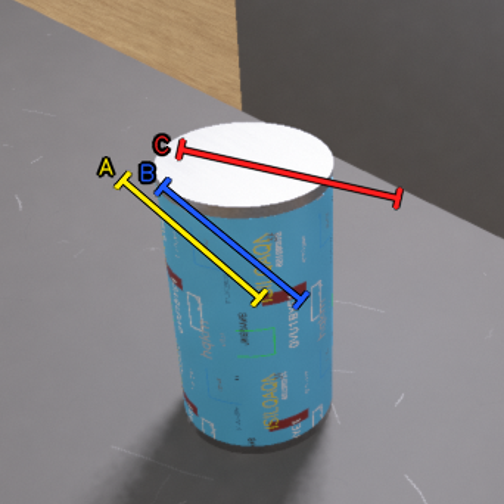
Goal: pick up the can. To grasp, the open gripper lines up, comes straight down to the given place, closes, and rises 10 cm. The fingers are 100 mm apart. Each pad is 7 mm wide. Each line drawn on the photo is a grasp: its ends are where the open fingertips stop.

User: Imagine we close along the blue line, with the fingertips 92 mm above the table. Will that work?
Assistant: Yes
